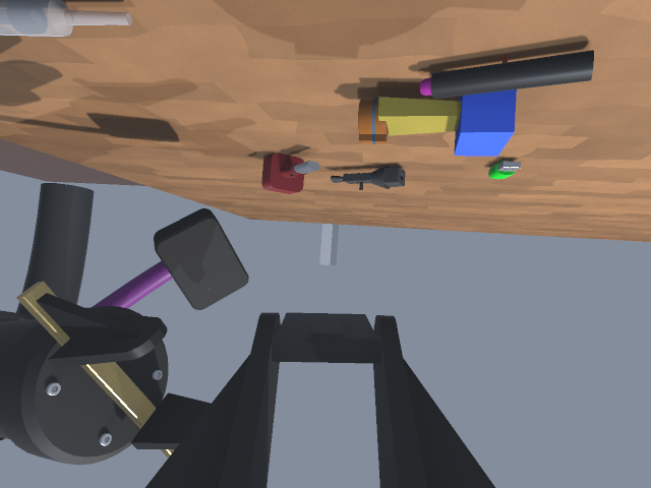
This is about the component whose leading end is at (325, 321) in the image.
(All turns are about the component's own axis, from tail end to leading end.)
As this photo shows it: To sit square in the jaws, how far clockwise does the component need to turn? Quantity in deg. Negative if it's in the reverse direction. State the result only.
0.0
